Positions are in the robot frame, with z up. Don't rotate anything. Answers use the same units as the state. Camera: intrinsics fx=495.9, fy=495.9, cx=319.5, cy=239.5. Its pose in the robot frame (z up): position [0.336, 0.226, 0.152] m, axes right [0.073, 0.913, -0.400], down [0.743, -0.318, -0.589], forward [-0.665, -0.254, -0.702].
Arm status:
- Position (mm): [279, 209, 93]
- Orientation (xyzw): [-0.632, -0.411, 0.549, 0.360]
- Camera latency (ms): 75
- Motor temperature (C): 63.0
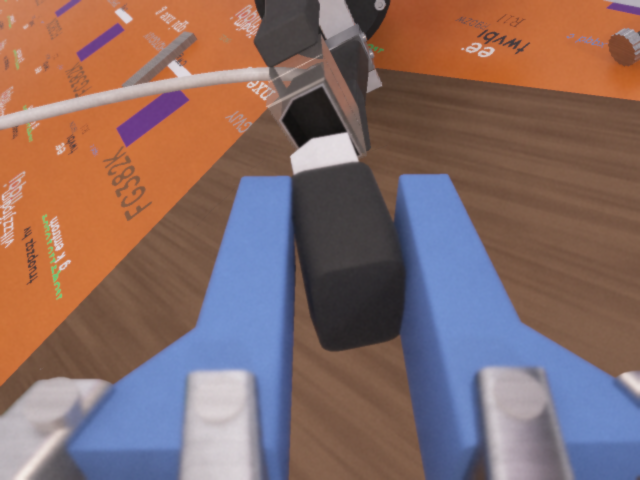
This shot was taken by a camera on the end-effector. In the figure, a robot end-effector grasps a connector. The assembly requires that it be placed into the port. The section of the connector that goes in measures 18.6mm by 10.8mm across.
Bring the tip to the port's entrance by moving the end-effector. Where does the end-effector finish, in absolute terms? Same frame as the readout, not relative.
[260, 208, 90]

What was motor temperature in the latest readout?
63.0 C
